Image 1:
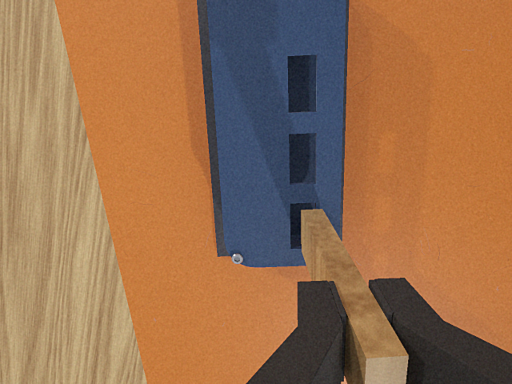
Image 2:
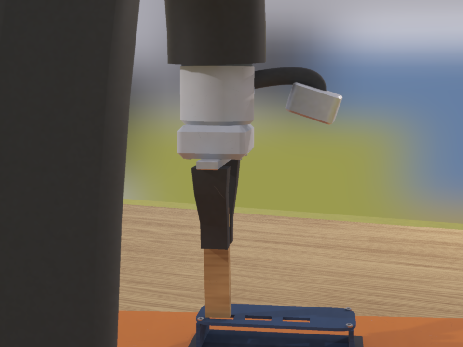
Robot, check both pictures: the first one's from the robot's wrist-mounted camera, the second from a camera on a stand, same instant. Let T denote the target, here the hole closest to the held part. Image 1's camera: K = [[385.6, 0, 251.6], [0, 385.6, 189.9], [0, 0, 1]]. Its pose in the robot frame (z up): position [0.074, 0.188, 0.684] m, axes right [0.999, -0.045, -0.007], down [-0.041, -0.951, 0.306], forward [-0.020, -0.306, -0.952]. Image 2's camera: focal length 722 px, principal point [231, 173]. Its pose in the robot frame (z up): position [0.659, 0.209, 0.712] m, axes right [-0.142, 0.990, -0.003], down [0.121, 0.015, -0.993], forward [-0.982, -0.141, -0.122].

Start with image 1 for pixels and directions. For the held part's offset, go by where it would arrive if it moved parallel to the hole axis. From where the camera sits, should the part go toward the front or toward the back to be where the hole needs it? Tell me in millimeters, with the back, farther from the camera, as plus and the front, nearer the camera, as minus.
-2.3 mm
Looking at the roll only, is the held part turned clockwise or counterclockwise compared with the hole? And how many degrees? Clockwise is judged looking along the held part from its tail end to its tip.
0 degrees
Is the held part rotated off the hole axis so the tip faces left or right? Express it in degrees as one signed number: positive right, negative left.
-2
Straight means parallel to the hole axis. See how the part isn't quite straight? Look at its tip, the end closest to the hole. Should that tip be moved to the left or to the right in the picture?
Right
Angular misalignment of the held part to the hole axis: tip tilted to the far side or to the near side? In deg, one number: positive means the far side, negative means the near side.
-1
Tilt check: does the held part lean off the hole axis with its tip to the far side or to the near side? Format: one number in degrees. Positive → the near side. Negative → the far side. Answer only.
1
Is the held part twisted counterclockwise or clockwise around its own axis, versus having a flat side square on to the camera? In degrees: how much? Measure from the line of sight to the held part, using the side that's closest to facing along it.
22 degrees clockwise
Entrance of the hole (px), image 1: [303, 226]
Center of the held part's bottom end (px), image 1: [311, 230]
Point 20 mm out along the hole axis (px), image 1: [309, 246]
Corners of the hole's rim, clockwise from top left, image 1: [289, 203], [316, 202], [315, 248], [290, 249]
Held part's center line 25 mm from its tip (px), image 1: [323, 257]
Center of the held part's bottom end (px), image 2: [218, 315]
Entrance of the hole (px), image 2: [220, 316]
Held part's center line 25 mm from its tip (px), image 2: [217, 286]
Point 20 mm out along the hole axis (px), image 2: [220, 292]
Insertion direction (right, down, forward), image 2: [0.00, 0.99, 0.12]
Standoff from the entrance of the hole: 1.8 mm
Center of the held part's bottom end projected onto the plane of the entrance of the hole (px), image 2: [218, 317]
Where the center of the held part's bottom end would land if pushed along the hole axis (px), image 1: [311, 228]
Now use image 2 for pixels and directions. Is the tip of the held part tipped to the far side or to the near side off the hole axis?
Far side
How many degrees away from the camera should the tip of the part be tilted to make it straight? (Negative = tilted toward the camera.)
-2°
